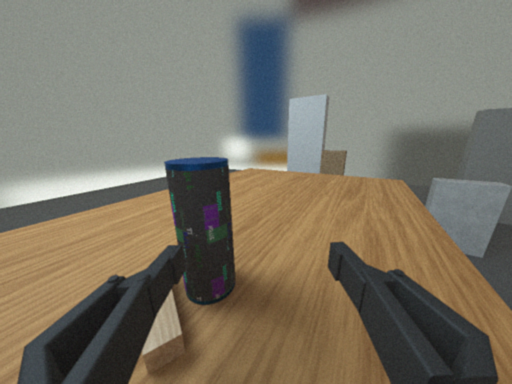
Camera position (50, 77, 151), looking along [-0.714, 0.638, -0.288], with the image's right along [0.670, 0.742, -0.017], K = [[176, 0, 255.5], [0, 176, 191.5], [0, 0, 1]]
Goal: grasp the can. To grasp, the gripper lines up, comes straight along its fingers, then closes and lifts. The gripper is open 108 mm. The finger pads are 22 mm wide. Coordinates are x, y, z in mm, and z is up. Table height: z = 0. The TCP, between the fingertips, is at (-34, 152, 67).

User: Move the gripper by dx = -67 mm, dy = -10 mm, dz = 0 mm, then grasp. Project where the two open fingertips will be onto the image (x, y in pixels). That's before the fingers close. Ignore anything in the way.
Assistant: (147, 230) and (258, 228)

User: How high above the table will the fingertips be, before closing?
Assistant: 67 mm

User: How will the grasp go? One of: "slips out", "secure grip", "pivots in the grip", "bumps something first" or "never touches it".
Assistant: secure grip

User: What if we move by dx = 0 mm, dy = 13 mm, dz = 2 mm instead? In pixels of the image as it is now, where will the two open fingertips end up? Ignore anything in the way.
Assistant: (200, 248) and (336, 245)

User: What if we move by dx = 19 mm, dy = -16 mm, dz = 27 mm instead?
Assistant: (162, 245) and (353, 241)
